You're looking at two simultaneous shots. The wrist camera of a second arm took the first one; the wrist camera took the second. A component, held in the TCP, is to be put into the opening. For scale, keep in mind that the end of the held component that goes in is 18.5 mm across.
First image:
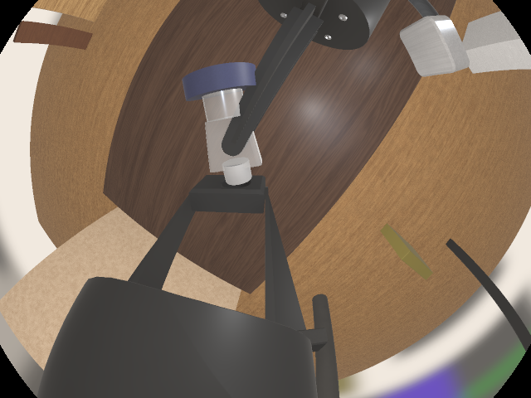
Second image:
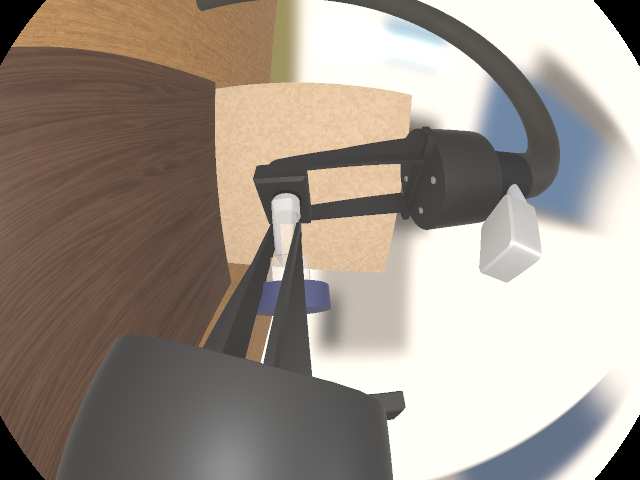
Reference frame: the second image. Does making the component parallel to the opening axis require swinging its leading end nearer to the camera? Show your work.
If it were straight, the component would be seen about 49° from end-on
It's seen about 56° from end-on
Its back end leans 56 - 49 = 7° further from the camera, so its leading end points nearer to the camera
Final answer: No
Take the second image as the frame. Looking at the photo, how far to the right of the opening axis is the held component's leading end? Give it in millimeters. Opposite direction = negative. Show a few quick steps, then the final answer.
Leading end at (285, 200), opening at (287, 200)
Gap along the axis ≈ 2.2 mm
Pushed straight in, it lands at (286, 198)
Its miss has a component of 1.2 px to the left
Scale that way ≈ 1.45 px/mm
Offset = 1.2 / 1.45 = 0.8 mm
Final answer: -0.8
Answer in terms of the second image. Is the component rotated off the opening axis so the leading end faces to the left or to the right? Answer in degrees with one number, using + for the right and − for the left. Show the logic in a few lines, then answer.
Leading end at (285, 200)
30 mm back along its center line: (287, 241)
If it were straight, that would be at (281, 238)
The difference has a component of 6.0 px to the right
At about 1.64 px/mm, that's 6.0 / 1.64 = 3.7 mm
Its back end leans asin(3.7 / 30) = 7° that way, so its leading end points to the left
Final answer: -7
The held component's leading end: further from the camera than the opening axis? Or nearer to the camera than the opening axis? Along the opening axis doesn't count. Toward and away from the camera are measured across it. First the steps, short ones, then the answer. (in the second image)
The second image: leading end at (285, 200), opening at (287, 200)
The first image: leading end at (239, 179), opening at (235, 182)
Let g be the gap along the axis, d the offset away from the second image's camera, and s the offset to the right in the second image
s ≈ -0.8 mm
In the second image it looks 0.2 mm out along the axis: 0.76 g + 0.65 d = 0.2
In the first image it looks 2.3 mm across the axis (right is positive): -0.91 d - 0.42 s = 2.3
Solving: g = 2.1 mm, d = -2.2 mm
Final answer: Nearer
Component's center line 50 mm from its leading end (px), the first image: (224, 107)
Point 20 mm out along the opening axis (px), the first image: (234, 154)
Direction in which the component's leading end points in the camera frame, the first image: [0.14, 0.86, 0.49]
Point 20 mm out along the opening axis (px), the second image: (284, 224)
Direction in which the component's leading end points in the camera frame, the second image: [-0.10, -0.92, 0.39]
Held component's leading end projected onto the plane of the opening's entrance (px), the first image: (239, 182)
